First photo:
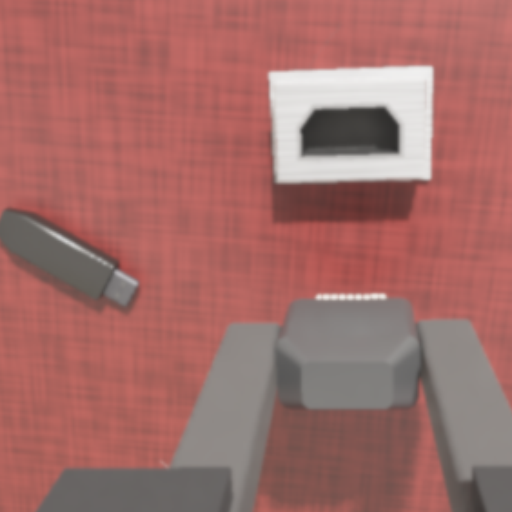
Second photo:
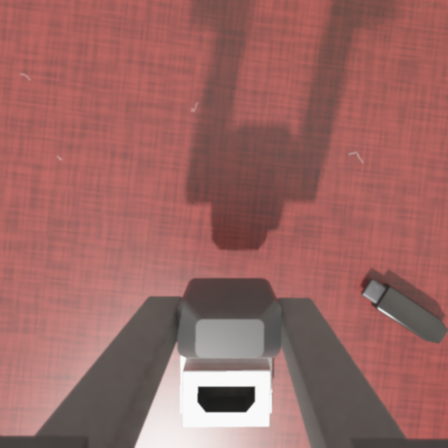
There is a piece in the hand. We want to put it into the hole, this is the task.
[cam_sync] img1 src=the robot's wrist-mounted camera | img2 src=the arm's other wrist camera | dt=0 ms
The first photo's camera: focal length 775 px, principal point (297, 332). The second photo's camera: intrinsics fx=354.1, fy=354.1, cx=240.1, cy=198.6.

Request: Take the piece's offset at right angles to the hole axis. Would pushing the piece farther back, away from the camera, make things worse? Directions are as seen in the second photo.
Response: No
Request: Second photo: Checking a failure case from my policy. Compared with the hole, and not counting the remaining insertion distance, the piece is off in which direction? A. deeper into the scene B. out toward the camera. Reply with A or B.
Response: B
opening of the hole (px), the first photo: (350, 131)
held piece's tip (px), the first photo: (350, 315)
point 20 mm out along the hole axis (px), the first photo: (348, 141)
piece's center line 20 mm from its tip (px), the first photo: (349, 346)
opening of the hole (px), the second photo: (226, 399)
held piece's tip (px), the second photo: (228, 291)
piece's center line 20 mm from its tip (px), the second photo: (229, 310)
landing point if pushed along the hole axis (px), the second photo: (228, 288)
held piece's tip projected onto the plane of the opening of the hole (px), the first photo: (351, 310)
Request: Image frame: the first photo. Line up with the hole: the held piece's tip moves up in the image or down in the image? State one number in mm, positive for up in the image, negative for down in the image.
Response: 42
